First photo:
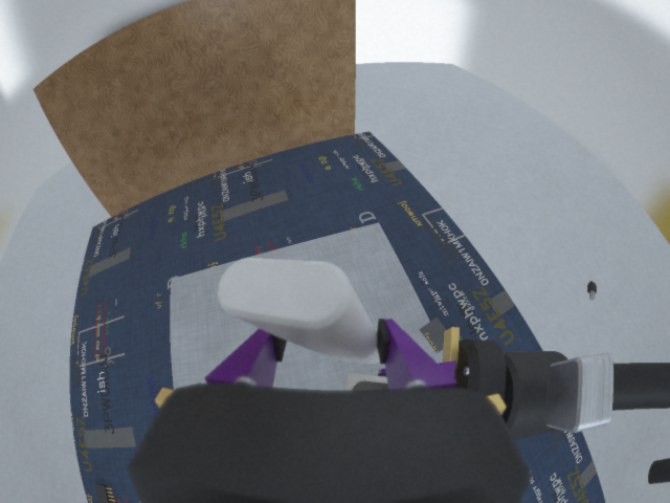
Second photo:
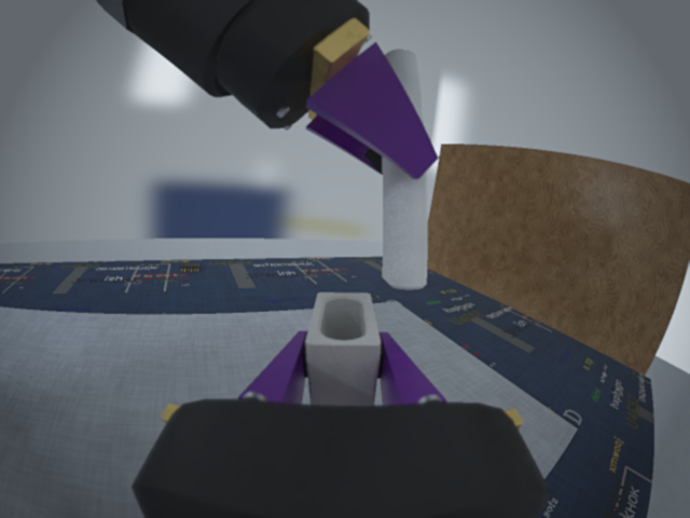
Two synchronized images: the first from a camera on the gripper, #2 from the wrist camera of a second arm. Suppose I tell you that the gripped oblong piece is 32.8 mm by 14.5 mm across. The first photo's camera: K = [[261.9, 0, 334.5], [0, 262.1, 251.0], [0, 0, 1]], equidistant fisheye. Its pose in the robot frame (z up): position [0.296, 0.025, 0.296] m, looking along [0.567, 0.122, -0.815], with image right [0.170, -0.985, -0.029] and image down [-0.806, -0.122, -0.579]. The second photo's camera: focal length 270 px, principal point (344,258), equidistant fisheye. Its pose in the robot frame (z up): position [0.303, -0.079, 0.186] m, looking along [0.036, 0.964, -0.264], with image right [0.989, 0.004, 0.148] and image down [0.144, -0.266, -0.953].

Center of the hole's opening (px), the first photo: (380,395)
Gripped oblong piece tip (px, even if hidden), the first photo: (355,349)
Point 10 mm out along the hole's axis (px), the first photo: (382,396)
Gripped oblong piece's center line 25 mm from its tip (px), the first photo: (345,343)
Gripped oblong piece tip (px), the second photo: (402,282)
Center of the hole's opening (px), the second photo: (343,314)
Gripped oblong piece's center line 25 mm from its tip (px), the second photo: (403,222)
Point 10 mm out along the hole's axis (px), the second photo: (344,287)
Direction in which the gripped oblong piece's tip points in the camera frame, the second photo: [0.00, 1.00, 0.07]
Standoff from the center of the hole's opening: 0.0054 m
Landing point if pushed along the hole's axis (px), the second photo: (401,294)
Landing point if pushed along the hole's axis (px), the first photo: (355,350)
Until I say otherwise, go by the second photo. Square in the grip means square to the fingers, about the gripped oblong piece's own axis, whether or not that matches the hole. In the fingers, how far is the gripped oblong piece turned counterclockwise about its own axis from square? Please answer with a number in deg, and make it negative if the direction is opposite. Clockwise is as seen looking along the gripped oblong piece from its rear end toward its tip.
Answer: -9
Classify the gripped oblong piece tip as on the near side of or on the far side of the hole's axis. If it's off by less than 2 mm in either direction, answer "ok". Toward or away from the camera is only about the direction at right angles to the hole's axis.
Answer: Far side
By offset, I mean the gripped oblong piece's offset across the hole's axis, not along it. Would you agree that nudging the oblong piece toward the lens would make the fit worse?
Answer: No
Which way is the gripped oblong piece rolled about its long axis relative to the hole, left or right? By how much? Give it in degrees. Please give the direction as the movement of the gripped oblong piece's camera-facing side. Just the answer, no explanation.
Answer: 0°
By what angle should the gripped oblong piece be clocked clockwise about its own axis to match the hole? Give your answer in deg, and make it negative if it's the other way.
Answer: 0
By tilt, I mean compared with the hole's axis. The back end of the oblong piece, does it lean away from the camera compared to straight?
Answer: Yes
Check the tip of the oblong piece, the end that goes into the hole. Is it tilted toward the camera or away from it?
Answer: Toward the camera
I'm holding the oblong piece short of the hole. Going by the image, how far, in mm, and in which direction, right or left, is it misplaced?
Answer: 21.7 mm, right
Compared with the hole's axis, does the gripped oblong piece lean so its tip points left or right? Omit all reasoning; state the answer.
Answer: Right
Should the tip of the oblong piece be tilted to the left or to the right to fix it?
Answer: The tip should be tilted to the left.
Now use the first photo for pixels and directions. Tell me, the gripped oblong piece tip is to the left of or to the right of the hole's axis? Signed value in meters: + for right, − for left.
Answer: -0.0140
